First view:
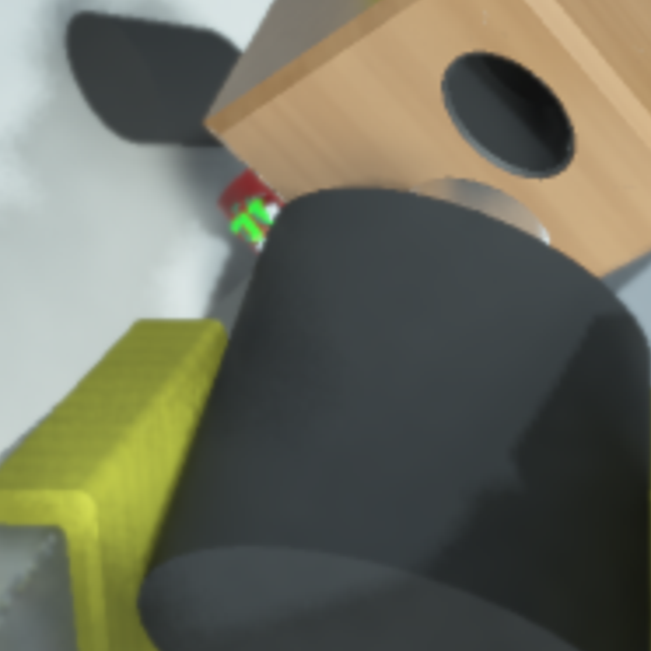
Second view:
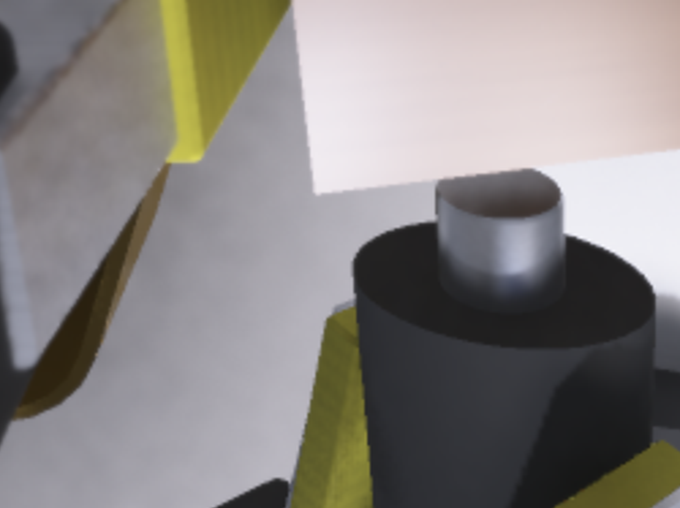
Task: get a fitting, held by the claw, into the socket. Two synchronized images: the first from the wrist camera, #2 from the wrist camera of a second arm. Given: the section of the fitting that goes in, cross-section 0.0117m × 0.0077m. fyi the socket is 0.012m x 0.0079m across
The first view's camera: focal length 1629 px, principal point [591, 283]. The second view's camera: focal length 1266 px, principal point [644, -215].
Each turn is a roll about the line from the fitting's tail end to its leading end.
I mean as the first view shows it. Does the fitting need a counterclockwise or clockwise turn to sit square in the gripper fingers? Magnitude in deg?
counterclockwise, 28.3°

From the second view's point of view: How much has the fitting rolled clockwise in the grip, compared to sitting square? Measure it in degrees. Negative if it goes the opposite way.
-28.3

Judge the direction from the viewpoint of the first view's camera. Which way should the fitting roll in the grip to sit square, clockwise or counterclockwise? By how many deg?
counterclockwise, 28.3°

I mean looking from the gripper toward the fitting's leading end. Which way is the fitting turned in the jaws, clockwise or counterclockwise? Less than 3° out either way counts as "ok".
clockwise
